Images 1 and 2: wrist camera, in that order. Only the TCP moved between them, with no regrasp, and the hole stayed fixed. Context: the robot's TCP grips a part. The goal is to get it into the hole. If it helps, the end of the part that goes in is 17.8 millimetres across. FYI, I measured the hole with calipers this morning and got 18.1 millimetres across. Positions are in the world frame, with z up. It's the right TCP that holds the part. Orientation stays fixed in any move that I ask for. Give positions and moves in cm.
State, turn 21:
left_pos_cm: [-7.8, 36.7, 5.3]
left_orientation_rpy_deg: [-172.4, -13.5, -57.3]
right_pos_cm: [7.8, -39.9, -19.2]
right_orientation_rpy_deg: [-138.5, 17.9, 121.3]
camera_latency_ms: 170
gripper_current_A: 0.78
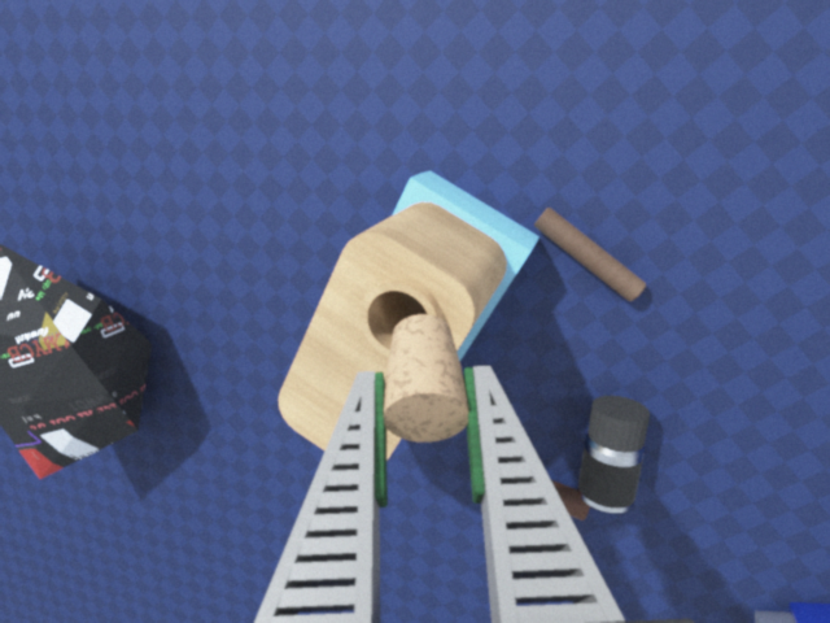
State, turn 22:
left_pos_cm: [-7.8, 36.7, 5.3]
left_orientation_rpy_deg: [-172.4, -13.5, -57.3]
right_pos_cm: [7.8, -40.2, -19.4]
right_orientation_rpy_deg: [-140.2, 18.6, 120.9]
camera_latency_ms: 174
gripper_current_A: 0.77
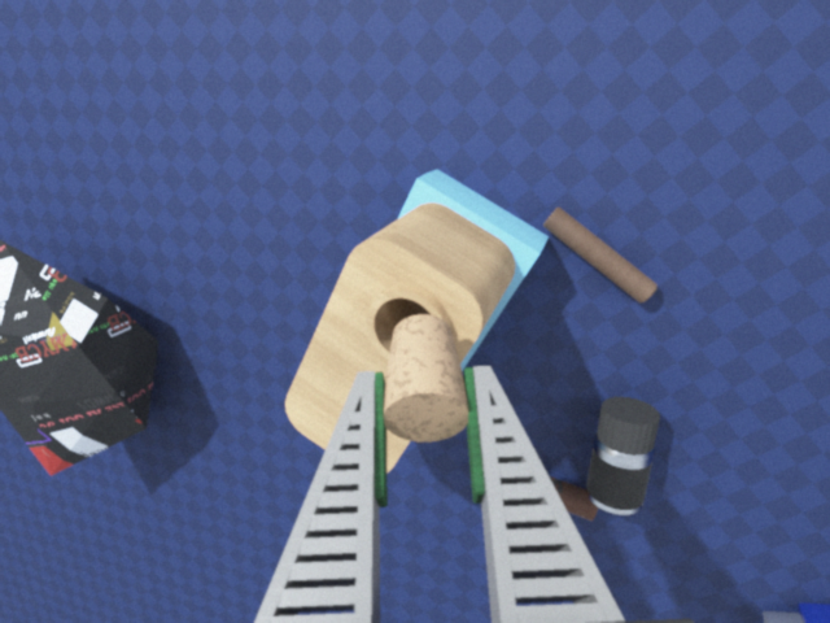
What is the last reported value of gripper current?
0.77 A
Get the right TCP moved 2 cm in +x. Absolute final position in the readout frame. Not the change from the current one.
[9.8, -40.2, -19.4]
